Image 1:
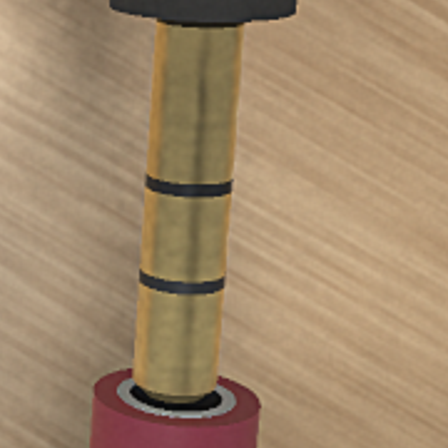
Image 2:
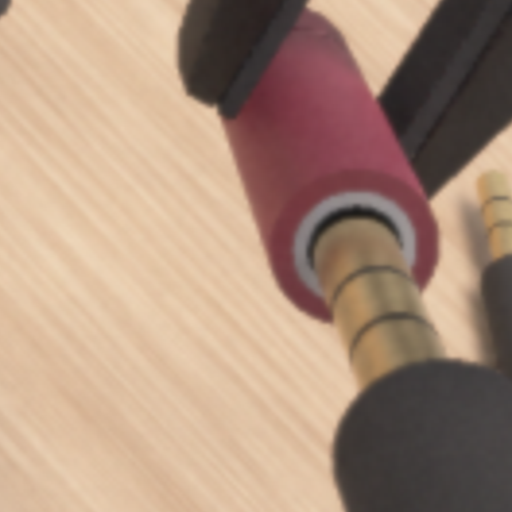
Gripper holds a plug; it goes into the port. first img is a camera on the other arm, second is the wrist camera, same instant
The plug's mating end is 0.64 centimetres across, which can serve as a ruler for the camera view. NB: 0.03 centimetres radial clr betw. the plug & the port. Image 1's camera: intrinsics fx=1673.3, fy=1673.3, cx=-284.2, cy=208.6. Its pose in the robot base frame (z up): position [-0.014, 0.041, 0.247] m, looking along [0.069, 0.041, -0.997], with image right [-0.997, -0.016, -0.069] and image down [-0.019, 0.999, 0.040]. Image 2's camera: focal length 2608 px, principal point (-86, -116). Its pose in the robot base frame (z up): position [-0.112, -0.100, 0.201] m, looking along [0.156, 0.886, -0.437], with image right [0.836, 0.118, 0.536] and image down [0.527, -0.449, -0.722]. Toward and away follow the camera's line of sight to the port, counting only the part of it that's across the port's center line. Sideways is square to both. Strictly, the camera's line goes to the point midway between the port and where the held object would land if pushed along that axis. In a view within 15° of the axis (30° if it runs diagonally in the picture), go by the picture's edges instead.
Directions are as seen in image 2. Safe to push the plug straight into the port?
Yes. It's lined up and straight, so slide it straight in.
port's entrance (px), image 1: (176, 395)
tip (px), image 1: (173, 392)
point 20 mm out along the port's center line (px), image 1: (195, 145)
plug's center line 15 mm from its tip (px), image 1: (187, 206)
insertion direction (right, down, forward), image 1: [0.00, 0.96, 0.27]
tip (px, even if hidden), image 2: (354, 253)
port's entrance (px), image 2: (354, 248)
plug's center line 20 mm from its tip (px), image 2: (406, 379)
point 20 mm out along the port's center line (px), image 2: (406, 371)
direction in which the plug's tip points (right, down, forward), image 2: [-0.01, -0.28, 0.96]
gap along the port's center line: 0.2 mm
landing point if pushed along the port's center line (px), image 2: (354, 252)
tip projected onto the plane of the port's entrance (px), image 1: (173, 394)
